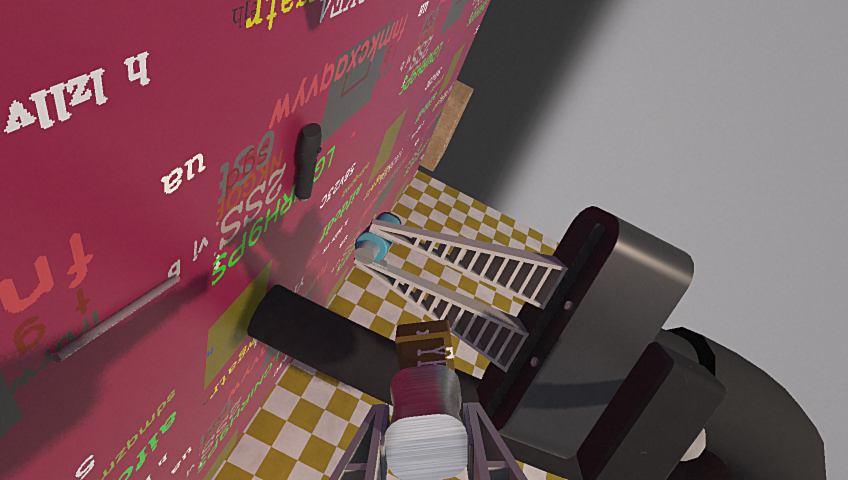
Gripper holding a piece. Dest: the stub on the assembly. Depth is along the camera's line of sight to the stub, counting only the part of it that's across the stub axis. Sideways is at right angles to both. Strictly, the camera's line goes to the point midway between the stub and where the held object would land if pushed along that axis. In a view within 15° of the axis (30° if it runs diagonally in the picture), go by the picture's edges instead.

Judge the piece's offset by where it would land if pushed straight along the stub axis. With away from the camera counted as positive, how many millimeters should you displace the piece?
-5.0 mm
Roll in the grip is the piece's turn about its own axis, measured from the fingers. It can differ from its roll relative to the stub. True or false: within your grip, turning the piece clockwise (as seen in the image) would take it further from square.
False
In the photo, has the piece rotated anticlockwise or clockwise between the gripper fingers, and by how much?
It has rotated 6° anticlockwise between the fingers.
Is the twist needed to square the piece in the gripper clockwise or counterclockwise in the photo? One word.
clockwise
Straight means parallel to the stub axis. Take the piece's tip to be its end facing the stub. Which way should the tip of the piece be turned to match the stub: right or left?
Right
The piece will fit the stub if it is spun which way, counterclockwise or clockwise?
clockwise
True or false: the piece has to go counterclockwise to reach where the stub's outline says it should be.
False.
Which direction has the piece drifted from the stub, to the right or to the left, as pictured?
It has drifted to the right.
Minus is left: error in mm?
34.6 mm
